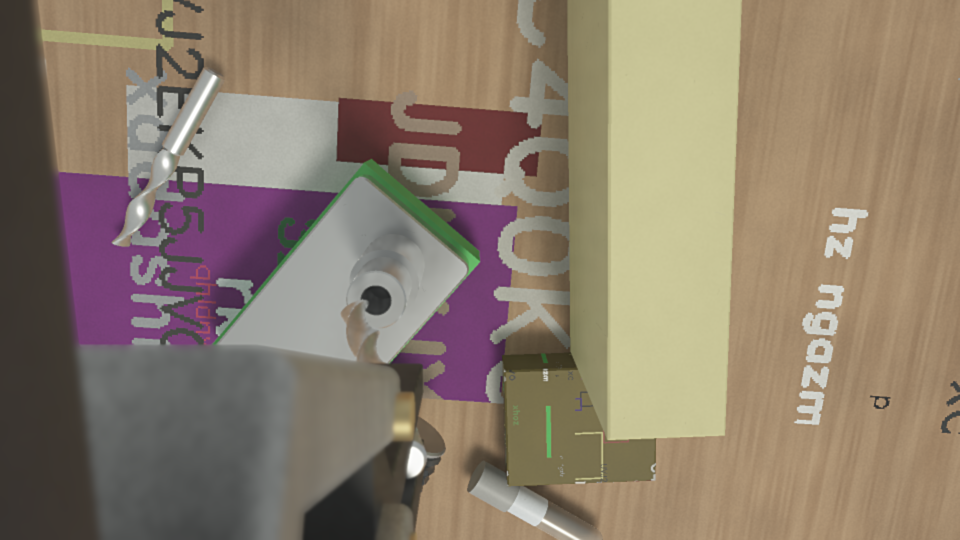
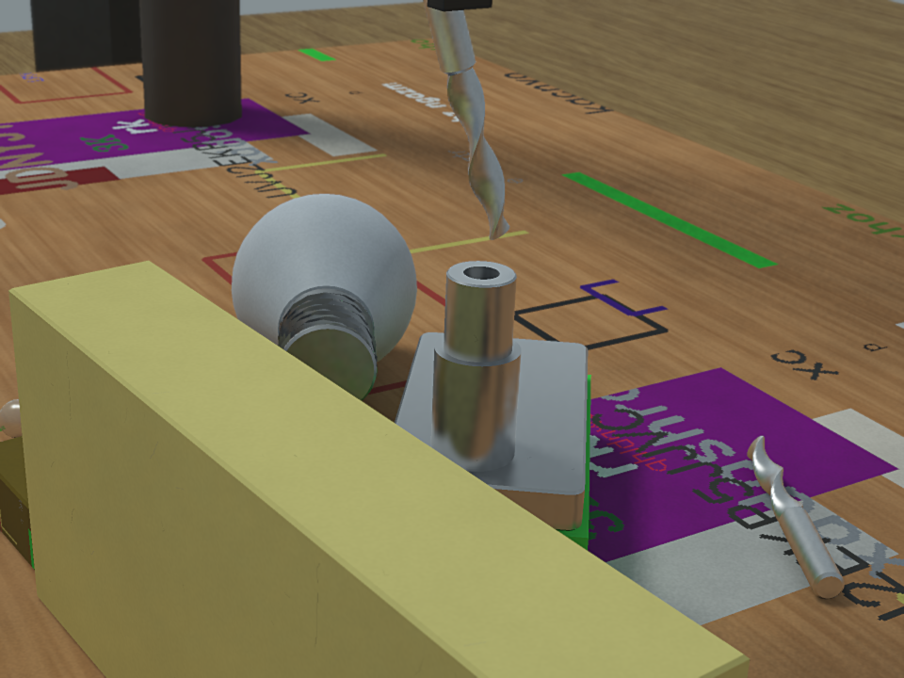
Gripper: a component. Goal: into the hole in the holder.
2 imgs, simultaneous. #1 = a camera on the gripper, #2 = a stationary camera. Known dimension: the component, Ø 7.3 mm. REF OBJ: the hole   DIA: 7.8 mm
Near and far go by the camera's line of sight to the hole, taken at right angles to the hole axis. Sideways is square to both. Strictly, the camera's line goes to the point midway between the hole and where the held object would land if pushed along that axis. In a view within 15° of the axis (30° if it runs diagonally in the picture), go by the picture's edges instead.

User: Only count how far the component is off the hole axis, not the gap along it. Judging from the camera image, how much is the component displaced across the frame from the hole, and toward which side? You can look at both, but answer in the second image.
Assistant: 3.3 mm toward the right

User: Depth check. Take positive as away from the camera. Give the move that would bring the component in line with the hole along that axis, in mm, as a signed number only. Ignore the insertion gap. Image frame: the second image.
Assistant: -2.3

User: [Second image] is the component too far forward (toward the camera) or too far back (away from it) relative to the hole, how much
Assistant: too far back, 2.3 mm

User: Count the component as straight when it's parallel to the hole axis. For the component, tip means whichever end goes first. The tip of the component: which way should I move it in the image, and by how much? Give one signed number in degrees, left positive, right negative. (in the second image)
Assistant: 15.8°

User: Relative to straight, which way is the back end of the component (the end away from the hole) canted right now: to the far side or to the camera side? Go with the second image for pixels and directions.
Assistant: Camera side
